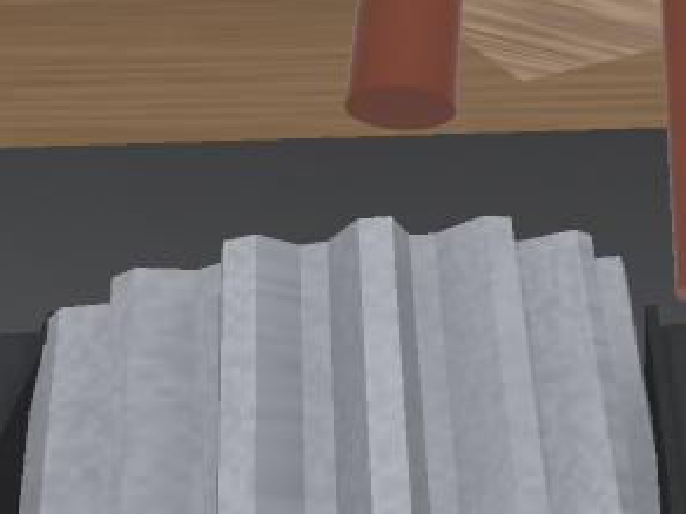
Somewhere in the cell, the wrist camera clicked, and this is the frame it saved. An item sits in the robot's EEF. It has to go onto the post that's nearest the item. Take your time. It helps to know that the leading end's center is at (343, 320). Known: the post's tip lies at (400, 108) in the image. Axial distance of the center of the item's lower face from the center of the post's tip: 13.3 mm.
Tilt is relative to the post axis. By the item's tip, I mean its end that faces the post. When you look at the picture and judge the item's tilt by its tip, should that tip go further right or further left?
The tip should go further right.
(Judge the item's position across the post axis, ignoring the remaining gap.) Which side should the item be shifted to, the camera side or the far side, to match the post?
The far side, 3 mm.
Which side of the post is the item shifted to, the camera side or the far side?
The camera side, 3 mm.
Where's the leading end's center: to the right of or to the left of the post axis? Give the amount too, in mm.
Left, 2 mm
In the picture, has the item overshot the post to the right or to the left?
It has overshot to the left.
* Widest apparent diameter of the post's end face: 112 px
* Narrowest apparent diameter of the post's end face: 44 px
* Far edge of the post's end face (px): (397, 130)
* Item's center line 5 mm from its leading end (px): (347, 423)
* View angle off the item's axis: 75 degrees
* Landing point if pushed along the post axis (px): (369, 86)
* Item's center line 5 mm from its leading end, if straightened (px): (331, 424)
